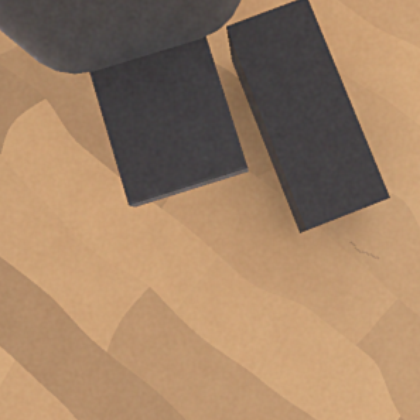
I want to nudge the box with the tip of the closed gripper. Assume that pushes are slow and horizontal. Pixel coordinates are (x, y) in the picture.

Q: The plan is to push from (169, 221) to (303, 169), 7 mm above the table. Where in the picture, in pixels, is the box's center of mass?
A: (303, 122)

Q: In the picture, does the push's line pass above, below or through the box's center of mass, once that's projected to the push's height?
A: Below it

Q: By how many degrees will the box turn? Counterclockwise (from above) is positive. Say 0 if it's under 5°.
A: 15
